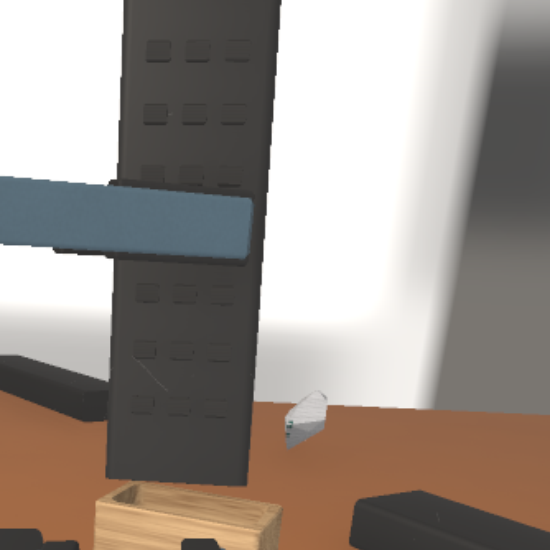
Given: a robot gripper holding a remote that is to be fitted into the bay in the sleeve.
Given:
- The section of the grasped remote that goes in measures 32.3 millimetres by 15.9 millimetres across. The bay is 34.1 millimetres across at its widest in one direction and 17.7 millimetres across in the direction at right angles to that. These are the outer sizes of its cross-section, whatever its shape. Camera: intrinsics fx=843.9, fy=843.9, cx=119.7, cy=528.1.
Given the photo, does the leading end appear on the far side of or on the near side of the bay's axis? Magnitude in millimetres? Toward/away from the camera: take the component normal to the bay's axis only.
4.2 mm to the far side
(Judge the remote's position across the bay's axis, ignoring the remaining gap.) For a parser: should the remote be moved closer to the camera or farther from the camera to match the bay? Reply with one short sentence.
It should be moved closer to the camera.
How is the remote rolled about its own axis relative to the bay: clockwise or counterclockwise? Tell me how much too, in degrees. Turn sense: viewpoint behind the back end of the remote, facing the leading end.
15° counterclockwise
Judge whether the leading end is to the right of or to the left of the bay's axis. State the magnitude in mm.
3.5 mm left
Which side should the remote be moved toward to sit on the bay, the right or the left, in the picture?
right
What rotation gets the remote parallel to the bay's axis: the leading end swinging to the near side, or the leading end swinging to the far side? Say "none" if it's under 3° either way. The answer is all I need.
Far side
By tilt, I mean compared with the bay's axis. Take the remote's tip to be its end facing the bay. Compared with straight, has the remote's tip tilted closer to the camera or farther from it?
Closer to the camera.
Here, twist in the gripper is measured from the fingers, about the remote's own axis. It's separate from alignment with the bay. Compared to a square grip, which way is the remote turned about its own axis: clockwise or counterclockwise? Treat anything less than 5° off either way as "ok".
Clockwise
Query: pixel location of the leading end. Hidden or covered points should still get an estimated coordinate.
[177, 478]
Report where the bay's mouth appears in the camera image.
[190, 503]
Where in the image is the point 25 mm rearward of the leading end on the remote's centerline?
[183, 369]
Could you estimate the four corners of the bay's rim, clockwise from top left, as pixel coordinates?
[107, 500], [136, 482], [272, 506], [252, 526]
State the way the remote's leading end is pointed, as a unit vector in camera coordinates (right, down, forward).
[-0.04, 0.98, 0.19]
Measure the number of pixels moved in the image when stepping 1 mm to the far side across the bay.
1.2
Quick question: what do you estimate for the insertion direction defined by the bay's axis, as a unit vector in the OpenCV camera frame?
[-0.06, 0.95, 0.32]
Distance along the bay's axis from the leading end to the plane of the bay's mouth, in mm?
4.5 mm
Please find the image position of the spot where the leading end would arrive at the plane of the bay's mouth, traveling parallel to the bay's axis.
[175, 497]
